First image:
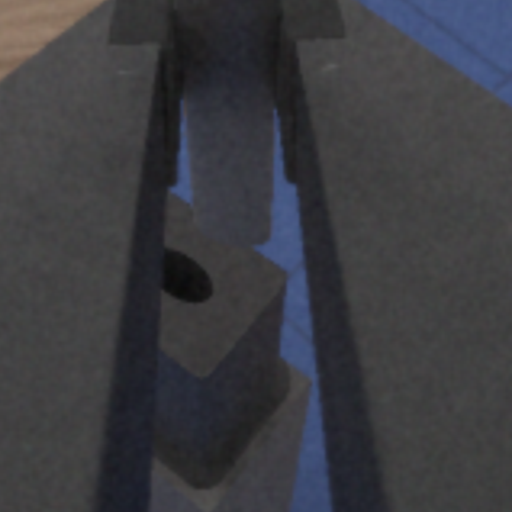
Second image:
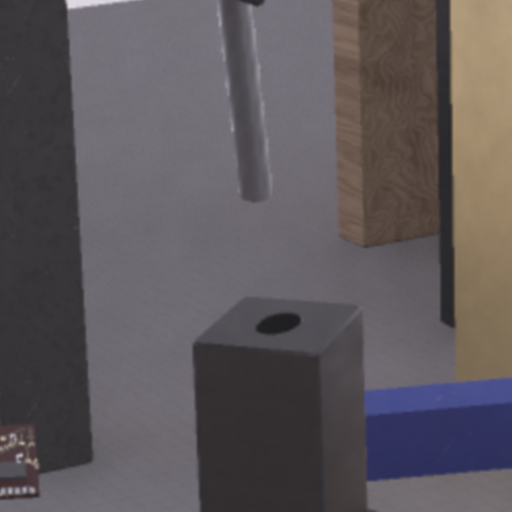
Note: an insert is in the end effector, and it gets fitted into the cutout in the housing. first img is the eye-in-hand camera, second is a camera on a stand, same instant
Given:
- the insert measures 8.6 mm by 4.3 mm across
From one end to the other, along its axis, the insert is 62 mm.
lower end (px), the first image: (232, 227)
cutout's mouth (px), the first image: (178, 274)
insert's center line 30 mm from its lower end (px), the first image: (228, 78)
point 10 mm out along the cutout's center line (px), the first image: (176, 235)
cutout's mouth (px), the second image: (278, 323)
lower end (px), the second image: (256, 194)
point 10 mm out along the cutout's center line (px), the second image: (275, 252)
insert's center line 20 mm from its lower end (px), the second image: (238, 44)
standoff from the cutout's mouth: 20.2 mm
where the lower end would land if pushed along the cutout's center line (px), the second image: (261, 341)
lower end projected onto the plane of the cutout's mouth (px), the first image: (230, 309)
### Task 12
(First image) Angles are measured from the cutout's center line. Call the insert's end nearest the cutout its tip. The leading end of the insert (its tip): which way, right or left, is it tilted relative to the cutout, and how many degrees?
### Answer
Right, 2°
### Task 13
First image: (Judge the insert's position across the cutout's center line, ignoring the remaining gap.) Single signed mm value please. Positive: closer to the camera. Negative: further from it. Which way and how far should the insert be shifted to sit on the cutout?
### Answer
-4.8
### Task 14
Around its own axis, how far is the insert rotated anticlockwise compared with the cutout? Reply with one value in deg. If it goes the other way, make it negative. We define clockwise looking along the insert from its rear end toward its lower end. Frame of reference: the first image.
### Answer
23
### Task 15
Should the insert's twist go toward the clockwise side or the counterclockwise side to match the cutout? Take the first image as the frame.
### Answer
clockwise
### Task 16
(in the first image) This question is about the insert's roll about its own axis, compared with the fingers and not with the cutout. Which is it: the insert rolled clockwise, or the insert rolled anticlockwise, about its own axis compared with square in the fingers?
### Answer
clockwise
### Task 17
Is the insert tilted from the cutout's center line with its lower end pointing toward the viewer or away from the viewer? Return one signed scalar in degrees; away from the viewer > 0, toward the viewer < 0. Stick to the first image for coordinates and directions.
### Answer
4
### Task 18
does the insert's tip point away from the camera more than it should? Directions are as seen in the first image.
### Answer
yes
